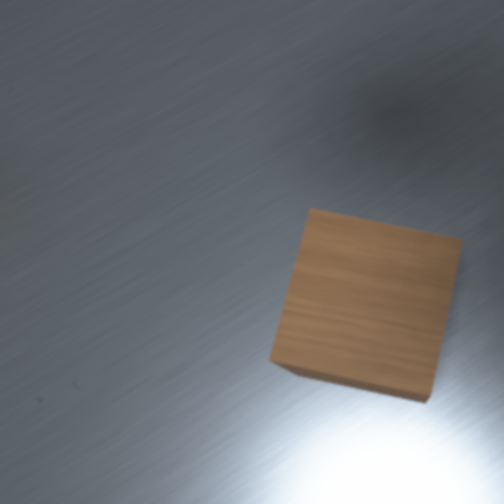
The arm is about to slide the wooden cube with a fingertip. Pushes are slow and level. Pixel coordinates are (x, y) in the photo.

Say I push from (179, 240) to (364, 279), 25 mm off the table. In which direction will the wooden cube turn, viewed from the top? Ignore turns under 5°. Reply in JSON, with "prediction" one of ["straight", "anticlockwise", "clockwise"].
{"prediction": "clockwise"}
